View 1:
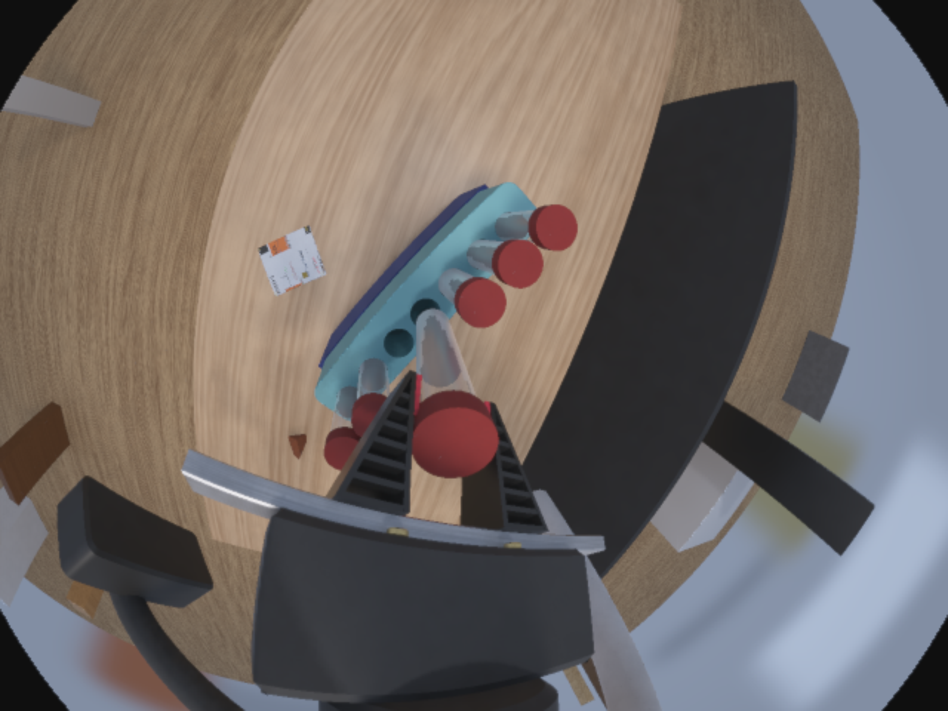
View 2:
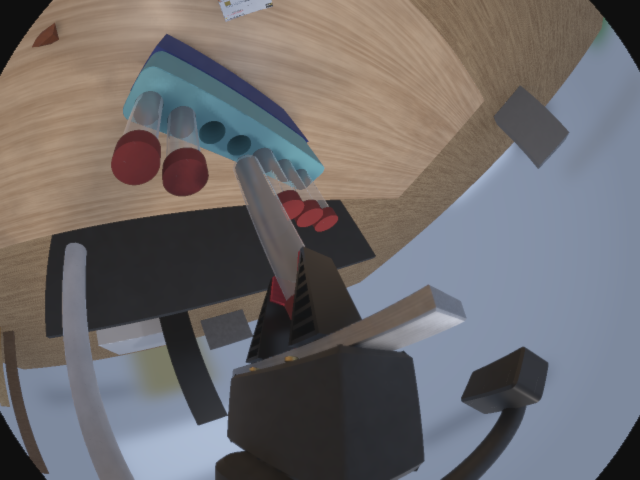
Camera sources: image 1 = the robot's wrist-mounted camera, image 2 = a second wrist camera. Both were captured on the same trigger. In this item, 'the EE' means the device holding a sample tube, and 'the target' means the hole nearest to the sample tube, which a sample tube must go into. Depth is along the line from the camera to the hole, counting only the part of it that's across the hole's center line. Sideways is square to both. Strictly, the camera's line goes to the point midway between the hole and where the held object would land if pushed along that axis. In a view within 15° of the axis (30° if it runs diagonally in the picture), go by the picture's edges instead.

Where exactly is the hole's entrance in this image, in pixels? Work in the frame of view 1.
(425, 313)
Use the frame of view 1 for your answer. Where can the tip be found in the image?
(432, 325)
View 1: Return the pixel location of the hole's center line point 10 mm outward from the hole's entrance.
(427, 317)
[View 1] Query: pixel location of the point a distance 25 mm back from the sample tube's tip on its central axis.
(434, 337)
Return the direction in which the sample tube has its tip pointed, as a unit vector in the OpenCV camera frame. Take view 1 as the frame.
[-0.17, -0.37, 0.91]
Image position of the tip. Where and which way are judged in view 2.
(245, 165)
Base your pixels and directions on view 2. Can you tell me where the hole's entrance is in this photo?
(239, 145)
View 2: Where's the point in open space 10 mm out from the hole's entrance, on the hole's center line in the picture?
(241, 152)
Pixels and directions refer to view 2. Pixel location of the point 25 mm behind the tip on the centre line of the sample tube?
(254, 184)
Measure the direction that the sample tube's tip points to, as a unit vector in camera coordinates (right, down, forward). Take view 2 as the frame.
[-0.46, -0.76, 0.46]
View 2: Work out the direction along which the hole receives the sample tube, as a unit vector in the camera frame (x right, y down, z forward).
[-0.45, -0.82, 0.37]
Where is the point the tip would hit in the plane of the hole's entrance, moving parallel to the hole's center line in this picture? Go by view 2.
(238, 146)
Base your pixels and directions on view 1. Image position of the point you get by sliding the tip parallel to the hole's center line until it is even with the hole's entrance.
(426, 314)
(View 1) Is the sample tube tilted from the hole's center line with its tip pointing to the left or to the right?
right
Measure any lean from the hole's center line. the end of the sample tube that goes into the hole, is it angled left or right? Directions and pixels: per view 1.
right
